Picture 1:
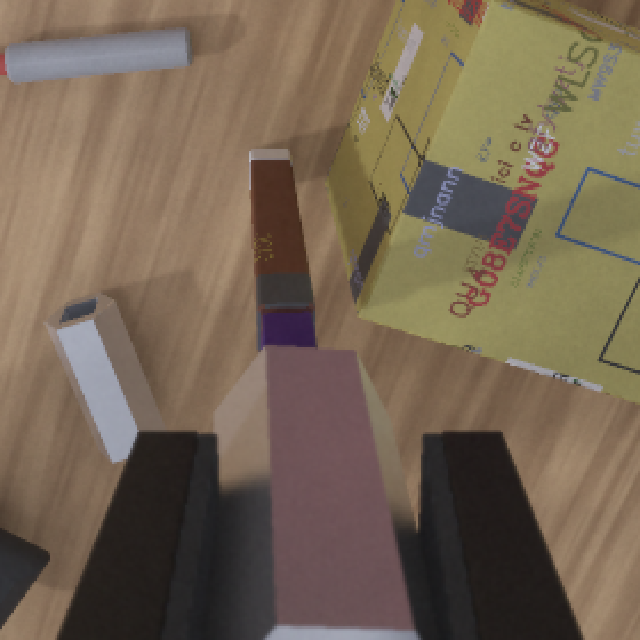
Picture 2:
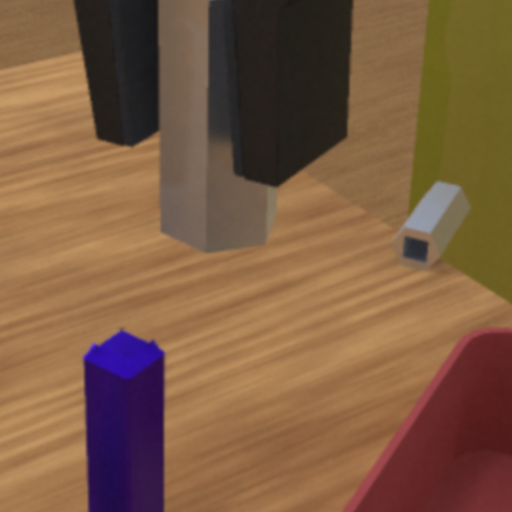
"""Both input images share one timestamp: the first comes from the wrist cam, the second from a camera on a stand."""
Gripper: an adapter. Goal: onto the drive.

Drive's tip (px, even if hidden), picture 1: [309, 555]
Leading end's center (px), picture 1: [303, 415]
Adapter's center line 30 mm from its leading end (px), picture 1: [321, 598]
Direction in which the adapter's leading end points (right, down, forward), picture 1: [-0.07, -0.31, 0.95]
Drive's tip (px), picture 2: [123, 344]
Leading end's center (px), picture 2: [218, 224]
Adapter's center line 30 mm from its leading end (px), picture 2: [221, 59]
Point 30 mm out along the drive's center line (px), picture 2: [121, 174]
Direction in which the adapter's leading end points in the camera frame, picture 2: [0.01, 0.90, 0.44]
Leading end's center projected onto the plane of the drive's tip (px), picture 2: [217, 270]
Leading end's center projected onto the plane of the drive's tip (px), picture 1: [298, 376]

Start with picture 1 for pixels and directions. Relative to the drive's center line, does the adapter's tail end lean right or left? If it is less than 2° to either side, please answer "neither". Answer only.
neither

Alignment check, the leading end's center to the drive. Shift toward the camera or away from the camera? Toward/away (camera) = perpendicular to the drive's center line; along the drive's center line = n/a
Away

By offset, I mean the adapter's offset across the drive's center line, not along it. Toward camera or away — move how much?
26.6 mm away from the camera.

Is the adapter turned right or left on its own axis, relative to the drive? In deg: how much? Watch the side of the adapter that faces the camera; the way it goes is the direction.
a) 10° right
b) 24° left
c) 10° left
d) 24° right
b

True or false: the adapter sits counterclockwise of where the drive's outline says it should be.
True.

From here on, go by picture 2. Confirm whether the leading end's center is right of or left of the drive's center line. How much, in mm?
Right, 15.2 mm
